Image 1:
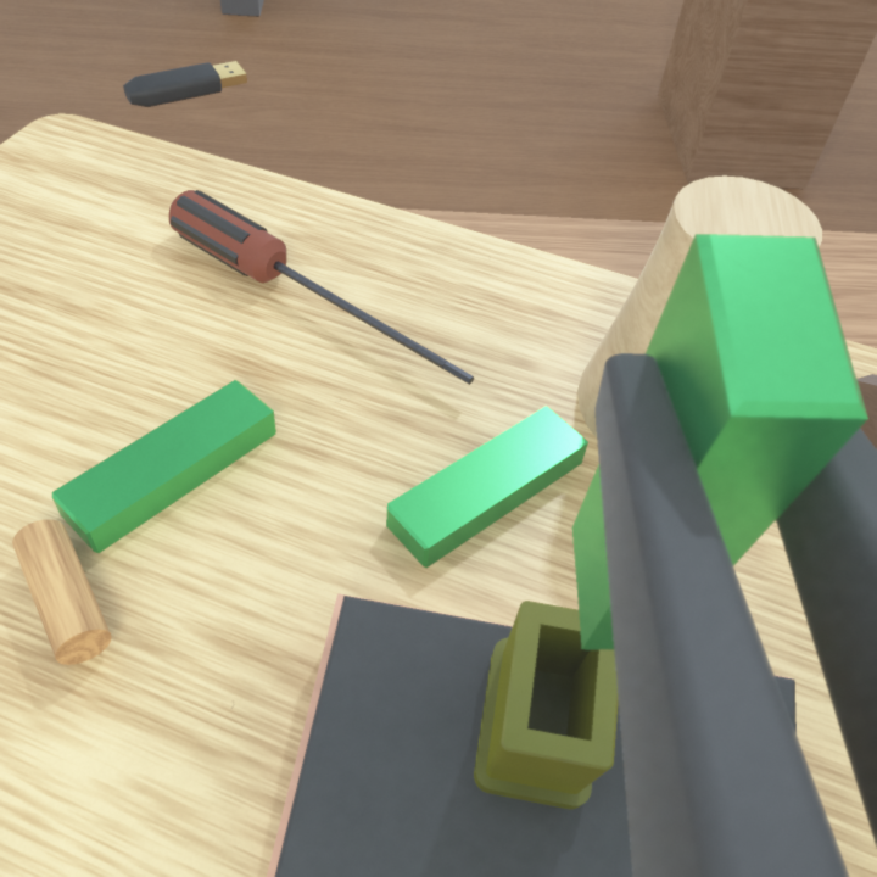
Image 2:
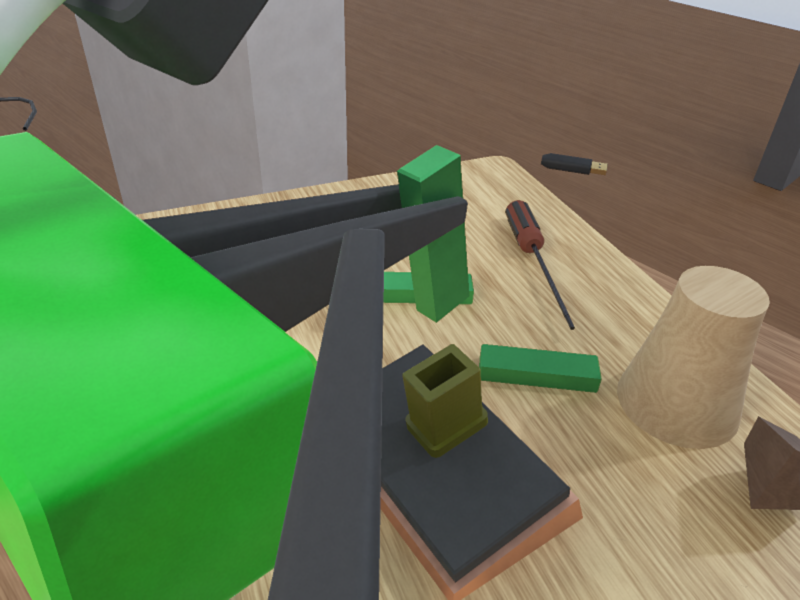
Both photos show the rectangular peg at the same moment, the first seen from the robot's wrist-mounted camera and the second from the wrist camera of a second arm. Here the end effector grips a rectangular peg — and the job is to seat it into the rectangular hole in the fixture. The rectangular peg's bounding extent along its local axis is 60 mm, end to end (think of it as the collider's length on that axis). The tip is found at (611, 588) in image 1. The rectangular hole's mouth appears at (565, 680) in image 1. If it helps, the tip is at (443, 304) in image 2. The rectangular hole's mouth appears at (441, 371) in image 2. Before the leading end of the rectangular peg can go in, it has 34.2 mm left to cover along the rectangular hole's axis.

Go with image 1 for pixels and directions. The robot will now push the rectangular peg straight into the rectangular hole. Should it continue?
No. Twist the rectangular peg 10° clockwise, as seen from its tail end. Move the rectangular peg 1.0 mm left and 3.9 mm toward the bottom of the picture. Then guide it straight in.
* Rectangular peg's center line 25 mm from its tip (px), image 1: (659, 511)
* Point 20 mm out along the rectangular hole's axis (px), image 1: (587, 646)
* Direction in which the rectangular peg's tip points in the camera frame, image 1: [-0.04, 0.50, 0.87]
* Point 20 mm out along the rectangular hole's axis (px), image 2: (436, 336)
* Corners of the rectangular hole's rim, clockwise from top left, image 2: (414, 374), (451, 352), (467, 367), (430, 391)
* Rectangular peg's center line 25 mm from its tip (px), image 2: (437, 251)
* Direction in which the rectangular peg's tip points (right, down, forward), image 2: [0.12, 0.72, 0.69]
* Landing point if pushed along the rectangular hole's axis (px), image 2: (449, 366)
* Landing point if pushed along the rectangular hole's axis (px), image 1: (569, 657)
